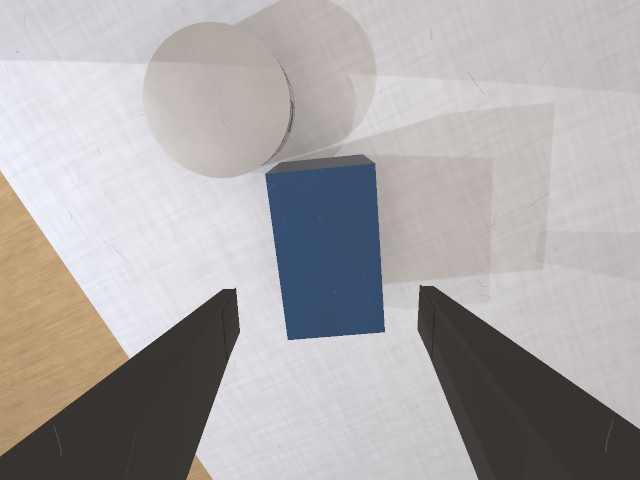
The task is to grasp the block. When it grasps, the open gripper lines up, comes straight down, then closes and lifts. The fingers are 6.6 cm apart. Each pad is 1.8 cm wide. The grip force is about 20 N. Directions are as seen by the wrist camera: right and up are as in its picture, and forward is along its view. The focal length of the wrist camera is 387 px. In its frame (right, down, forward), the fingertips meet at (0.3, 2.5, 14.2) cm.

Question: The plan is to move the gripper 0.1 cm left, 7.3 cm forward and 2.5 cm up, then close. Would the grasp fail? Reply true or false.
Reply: false
